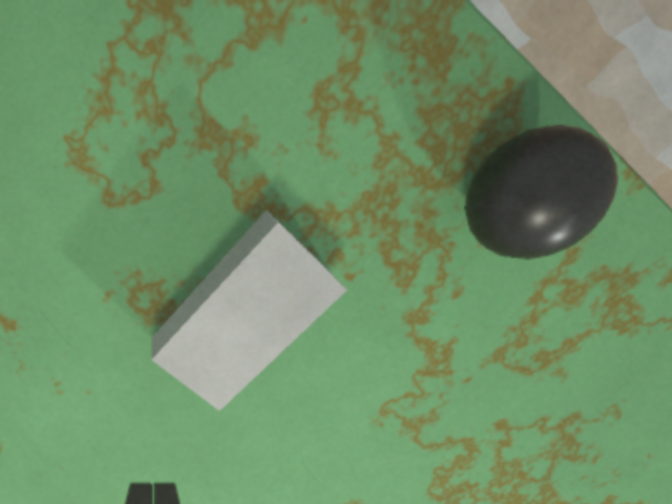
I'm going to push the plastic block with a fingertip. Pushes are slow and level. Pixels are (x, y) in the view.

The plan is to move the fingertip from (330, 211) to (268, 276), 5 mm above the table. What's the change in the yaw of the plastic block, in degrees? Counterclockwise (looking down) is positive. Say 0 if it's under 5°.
0
